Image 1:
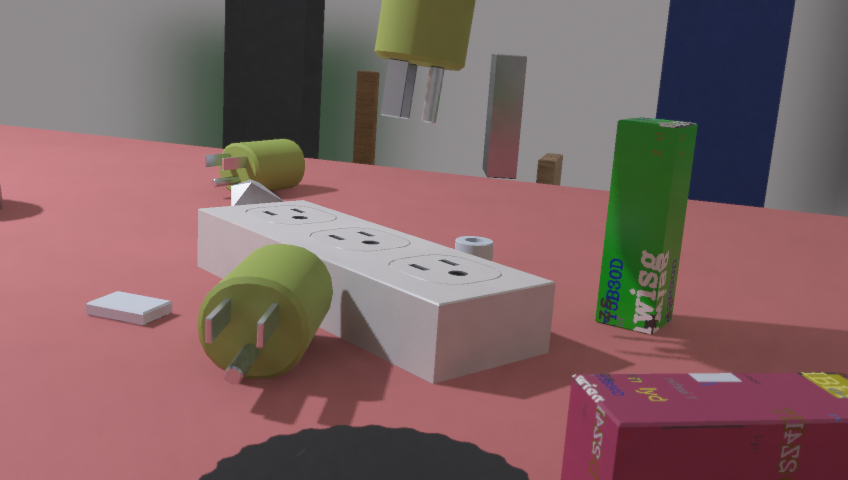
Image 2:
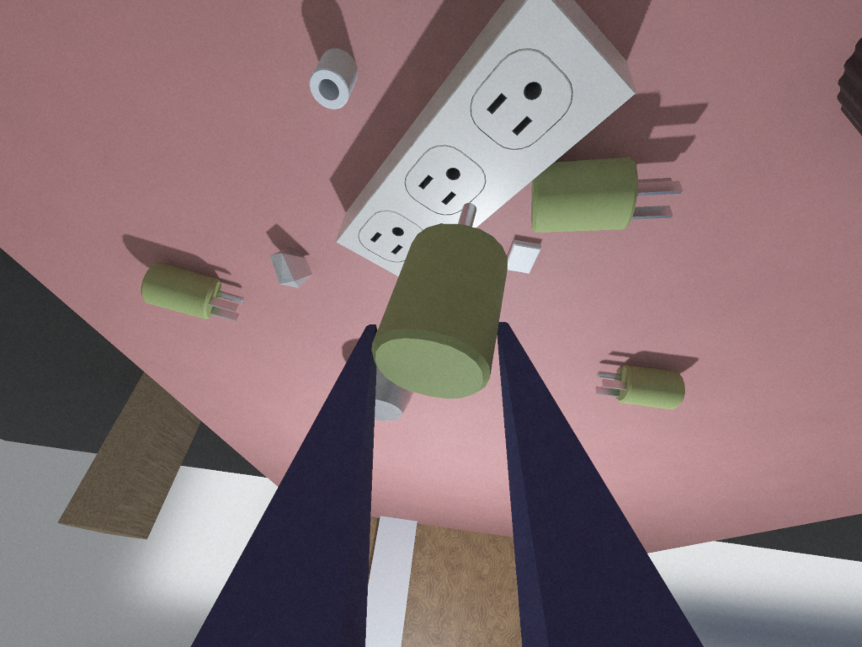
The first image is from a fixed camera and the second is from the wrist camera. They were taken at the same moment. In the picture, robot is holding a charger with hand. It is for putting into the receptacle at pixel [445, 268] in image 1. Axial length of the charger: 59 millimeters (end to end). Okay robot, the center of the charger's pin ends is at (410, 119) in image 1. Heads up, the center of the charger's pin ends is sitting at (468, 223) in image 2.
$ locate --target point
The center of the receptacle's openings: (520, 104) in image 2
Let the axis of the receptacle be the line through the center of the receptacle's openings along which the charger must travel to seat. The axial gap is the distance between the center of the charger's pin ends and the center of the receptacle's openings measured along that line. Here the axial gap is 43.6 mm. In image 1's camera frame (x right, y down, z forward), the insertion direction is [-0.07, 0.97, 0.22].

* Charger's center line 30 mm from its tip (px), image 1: (425, 24)
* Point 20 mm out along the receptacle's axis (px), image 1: (449, 205)
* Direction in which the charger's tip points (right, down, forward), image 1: [-0.16, 0.98, 0.13]
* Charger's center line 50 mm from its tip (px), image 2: (436, 342)
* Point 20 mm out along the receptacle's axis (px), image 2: (519, 136)
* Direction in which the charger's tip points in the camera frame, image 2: [0.22, -0.76, 0.60]
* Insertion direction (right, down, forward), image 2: [0.12, -0.82, 0.56]
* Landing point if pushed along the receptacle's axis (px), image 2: (476, 146)
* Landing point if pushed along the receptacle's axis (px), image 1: (402, 252)

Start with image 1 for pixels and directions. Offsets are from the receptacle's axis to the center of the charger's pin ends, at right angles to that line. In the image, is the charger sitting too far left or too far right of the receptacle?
Left

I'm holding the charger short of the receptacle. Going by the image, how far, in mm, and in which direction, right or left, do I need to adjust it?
14.1 mm, right

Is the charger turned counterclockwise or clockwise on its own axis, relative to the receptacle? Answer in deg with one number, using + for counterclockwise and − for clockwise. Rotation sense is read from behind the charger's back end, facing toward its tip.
37

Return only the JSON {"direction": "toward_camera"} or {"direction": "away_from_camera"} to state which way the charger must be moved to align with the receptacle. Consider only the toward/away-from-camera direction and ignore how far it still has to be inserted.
{"direction": "toward_camera"}

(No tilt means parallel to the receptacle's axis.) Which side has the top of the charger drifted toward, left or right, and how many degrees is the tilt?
Right, 5°

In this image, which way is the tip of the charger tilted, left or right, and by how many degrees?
Left, 5 degrees

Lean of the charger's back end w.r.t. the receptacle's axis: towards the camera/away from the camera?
Away

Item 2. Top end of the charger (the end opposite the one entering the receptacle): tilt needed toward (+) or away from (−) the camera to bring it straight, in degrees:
5°
